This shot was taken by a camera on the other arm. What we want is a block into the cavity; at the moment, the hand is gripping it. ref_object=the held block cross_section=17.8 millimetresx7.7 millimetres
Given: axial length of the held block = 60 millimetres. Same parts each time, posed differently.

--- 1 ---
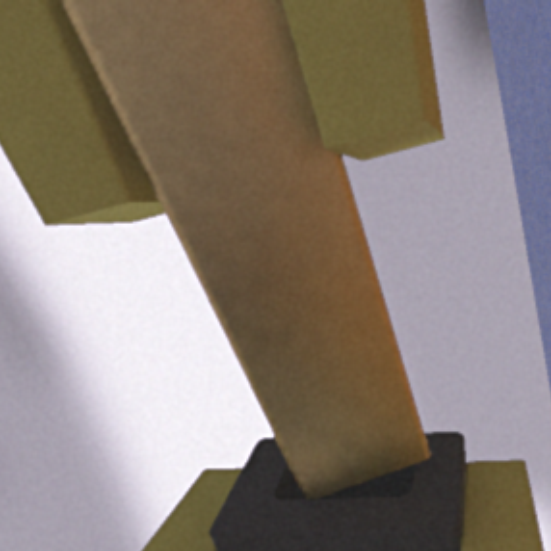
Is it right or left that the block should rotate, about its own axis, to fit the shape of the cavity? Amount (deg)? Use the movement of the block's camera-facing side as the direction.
20 deg left
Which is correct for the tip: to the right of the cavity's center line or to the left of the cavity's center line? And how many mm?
3 mm right

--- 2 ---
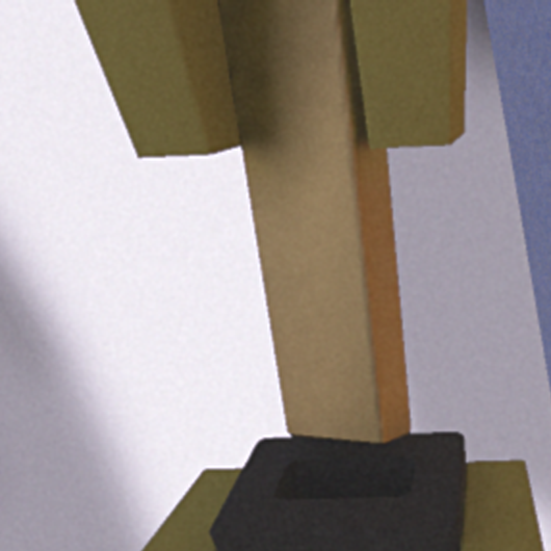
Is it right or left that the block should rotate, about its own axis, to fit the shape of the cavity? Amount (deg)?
24 deg right
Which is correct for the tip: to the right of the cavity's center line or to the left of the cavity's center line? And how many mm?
2 mm right

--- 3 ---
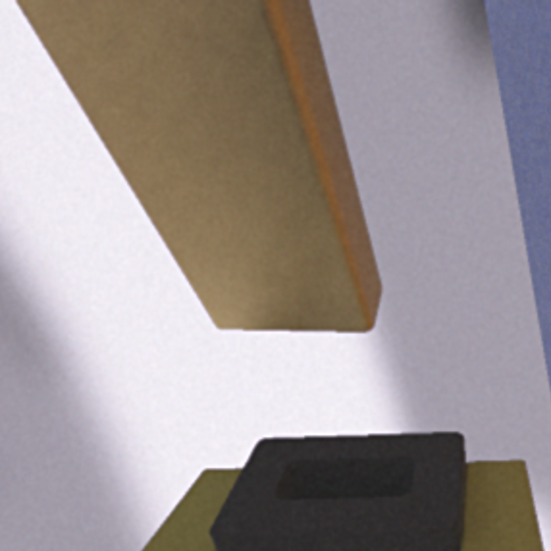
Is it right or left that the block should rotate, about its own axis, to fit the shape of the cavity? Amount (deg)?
4 deg right
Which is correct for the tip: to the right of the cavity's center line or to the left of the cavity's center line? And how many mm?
1 mm left

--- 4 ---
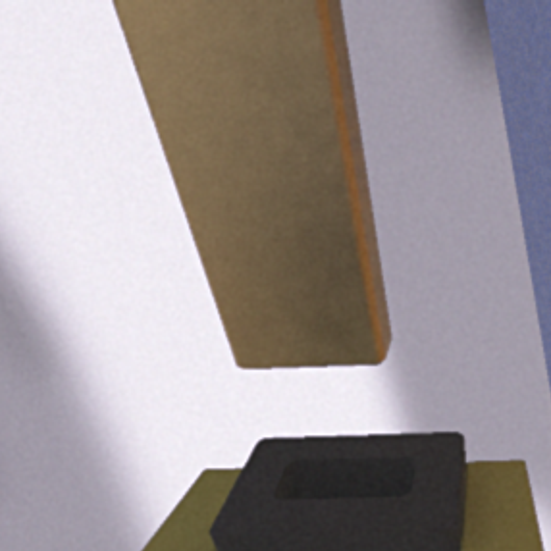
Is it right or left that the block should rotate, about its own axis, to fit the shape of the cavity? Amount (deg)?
0 deg
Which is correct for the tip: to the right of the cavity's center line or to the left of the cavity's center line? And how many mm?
0 mm

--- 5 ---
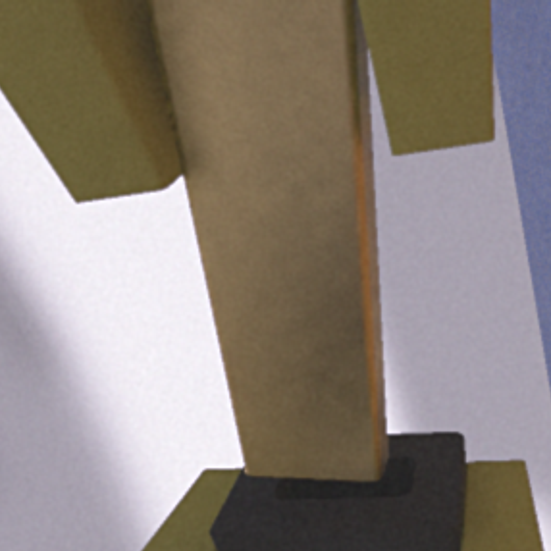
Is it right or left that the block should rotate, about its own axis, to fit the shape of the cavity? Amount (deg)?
0 deg
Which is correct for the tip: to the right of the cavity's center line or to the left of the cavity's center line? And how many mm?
3 mm left

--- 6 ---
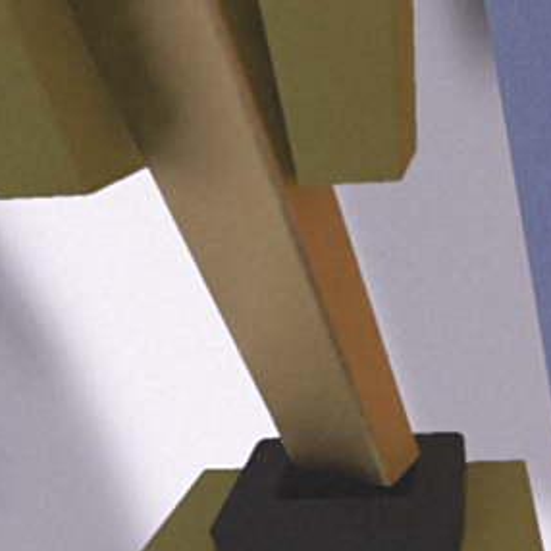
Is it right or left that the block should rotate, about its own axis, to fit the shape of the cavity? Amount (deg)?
27 deg right
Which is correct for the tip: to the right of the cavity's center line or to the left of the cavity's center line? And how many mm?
2 mm right

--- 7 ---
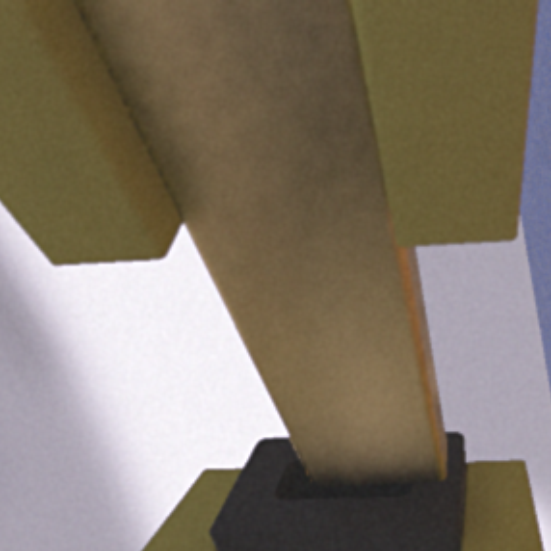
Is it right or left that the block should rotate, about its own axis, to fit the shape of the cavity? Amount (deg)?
1 deg left
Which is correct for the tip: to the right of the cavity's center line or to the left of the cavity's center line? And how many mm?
5 mm right

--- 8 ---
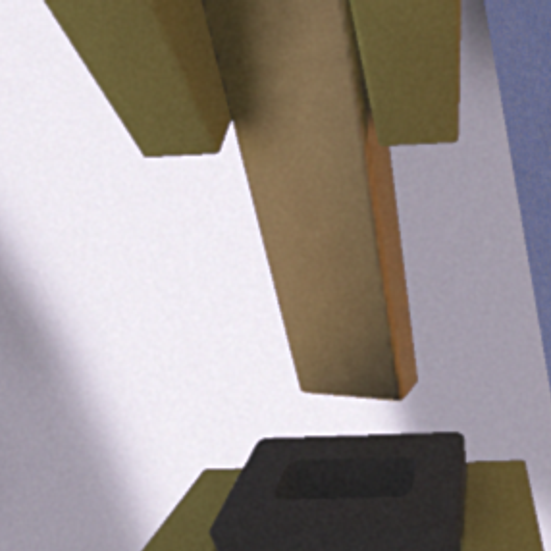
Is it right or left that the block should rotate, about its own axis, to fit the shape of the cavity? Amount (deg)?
14 deg right
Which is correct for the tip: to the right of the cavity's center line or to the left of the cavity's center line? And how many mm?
5 mm right
